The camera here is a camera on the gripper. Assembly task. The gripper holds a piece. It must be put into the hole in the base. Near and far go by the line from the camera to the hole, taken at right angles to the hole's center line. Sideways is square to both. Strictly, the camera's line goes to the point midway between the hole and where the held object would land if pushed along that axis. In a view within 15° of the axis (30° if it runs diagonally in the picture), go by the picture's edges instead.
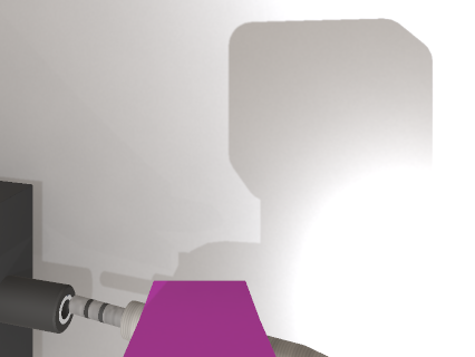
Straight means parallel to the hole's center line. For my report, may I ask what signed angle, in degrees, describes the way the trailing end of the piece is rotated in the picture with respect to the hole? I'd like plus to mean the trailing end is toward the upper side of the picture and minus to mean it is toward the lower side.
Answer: -4.1°
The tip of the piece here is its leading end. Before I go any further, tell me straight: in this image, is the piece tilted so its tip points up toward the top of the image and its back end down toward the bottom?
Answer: Yes
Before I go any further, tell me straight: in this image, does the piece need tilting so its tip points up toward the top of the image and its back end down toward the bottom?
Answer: No
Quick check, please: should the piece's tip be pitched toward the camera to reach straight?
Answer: Yes
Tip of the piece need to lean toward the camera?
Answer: Yes
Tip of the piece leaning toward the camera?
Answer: No
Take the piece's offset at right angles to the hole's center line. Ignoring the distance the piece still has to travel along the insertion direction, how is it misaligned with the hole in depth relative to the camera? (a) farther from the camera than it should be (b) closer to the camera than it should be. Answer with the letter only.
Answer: b
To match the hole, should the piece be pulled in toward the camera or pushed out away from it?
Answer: Pushed out
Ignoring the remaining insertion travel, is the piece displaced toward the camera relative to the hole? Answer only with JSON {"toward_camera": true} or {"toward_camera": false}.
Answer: {"toward_camera": true}
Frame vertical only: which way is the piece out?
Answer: Toward the top
